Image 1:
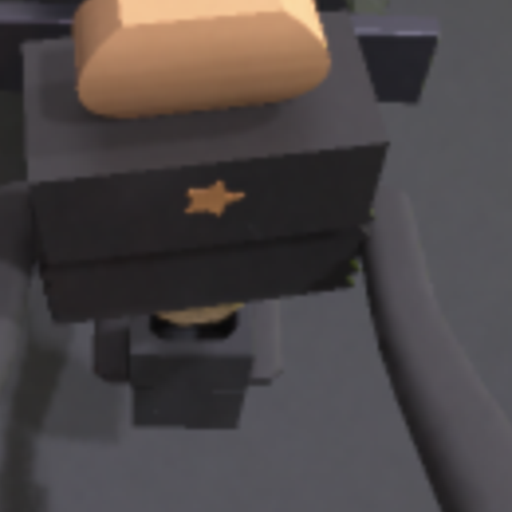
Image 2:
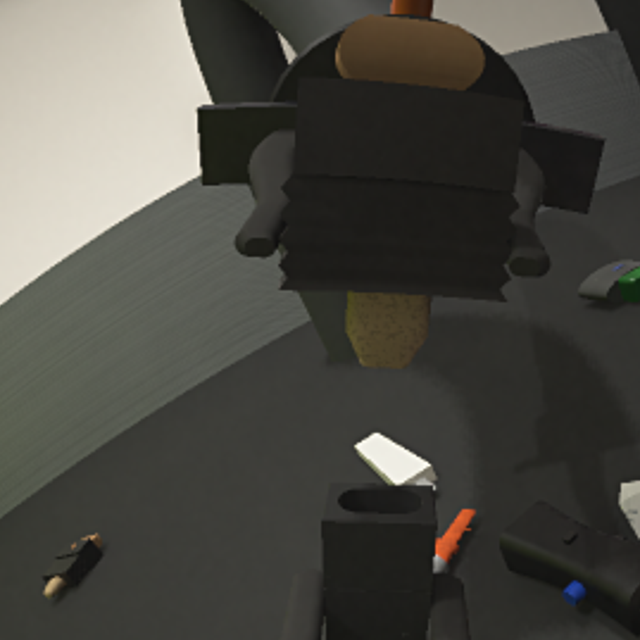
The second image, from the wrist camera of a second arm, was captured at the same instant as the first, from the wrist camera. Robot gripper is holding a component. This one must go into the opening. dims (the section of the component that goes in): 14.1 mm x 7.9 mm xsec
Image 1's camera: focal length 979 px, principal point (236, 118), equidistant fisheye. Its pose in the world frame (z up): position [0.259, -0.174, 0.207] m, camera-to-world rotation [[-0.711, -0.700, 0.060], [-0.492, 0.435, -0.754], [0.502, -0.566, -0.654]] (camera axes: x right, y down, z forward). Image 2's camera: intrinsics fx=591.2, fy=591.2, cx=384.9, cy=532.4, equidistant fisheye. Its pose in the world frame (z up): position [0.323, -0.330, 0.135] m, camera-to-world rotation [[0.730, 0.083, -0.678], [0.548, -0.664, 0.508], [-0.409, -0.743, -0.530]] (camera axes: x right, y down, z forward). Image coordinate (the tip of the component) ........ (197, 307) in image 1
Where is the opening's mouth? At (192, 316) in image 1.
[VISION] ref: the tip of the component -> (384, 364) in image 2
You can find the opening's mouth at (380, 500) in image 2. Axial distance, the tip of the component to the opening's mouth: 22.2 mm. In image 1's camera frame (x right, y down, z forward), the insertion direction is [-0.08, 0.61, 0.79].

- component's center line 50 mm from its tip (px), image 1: (199, 71)
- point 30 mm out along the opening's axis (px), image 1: (200, 218)
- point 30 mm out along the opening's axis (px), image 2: (384, 334)
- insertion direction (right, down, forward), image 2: [-0.03, 0.84, 0.55]
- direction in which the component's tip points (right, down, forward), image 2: [-0.07, 0.84, 0.54]
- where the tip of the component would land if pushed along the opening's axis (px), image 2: (381, 476)
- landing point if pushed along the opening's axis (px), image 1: (191, 370)
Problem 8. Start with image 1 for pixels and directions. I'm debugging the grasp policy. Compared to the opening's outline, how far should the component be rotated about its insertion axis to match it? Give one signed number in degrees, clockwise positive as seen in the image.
8.0°
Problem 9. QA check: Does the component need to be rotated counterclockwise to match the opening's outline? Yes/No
No
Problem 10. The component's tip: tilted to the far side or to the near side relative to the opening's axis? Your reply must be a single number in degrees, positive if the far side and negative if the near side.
0.8
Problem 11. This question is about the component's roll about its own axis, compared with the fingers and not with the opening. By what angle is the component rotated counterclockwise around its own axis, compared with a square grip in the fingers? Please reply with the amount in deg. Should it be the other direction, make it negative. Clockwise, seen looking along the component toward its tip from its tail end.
8.3
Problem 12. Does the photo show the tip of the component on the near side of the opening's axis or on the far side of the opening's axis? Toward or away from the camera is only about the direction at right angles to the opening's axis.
near side
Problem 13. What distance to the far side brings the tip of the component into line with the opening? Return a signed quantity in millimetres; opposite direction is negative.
9.4
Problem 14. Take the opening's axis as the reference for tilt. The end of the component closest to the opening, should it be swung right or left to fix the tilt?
It should be swung left.
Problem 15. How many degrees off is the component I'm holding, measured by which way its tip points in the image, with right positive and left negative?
2.4°
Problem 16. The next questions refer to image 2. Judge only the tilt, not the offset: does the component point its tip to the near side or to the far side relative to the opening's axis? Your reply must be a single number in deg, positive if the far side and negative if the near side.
-0.6
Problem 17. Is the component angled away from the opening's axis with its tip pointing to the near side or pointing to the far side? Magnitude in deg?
near side, 0.6°
